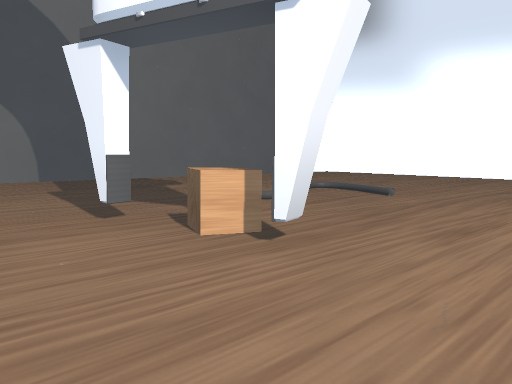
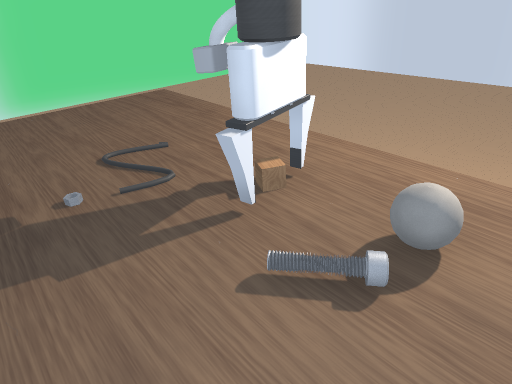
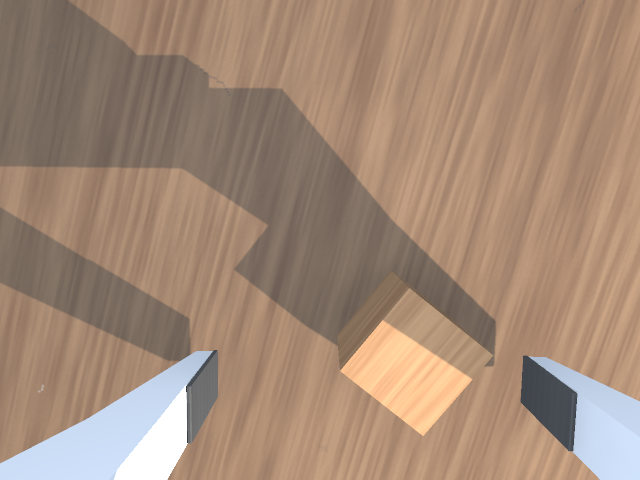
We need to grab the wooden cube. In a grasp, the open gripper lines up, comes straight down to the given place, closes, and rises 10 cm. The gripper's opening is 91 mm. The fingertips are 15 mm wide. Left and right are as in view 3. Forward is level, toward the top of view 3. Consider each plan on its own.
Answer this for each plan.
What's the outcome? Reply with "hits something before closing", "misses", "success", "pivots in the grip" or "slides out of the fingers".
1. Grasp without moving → slides out of the fingers
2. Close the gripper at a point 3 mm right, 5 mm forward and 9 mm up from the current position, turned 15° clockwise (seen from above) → success
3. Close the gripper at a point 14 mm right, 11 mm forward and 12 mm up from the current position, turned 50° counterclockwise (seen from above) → success
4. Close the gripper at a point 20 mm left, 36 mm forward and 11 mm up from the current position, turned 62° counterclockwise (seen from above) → misses
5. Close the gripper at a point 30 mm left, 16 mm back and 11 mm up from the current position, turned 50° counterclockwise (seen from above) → hits something before closing
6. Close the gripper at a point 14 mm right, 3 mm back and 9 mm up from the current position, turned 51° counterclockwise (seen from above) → success
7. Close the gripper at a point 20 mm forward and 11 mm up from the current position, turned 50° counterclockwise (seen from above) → success
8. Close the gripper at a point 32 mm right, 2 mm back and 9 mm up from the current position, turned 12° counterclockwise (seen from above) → slides out of the fingers
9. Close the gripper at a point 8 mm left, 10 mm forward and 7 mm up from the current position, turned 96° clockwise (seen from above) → slides out of the fingers
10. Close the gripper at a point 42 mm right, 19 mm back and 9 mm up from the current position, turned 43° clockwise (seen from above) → hits something before closing
